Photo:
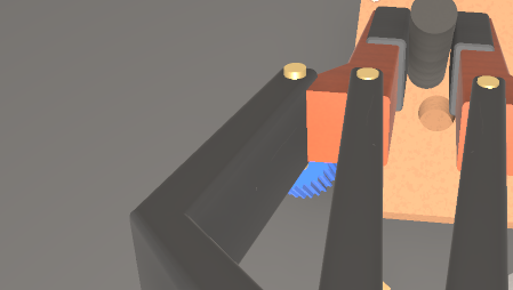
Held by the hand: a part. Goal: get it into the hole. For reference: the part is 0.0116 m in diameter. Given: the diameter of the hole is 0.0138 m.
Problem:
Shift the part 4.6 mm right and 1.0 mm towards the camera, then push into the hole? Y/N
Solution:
Yes. It's already straight, so go ahead.

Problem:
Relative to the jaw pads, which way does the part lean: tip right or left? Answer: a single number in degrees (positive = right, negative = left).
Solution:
-2
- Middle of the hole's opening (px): (436, 113)
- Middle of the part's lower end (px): (426, 70)
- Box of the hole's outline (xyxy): [418, 95, 455, 131]
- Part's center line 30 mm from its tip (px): (431, 29)
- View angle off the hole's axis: 16°
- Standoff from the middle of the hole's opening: 42.6 mm
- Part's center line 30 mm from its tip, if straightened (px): (427, 31)
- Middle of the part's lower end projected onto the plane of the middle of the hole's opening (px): (424, 109)
